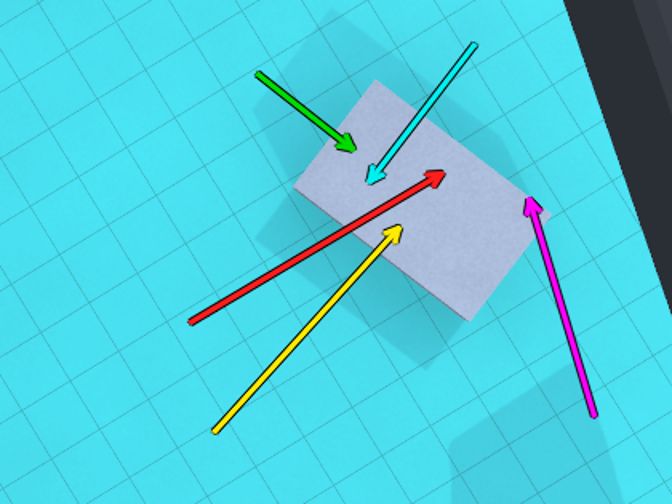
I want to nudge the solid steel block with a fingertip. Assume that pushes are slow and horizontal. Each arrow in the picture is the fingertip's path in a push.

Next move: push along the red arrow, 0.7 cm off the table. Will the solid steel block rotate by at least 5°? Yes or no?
Yes
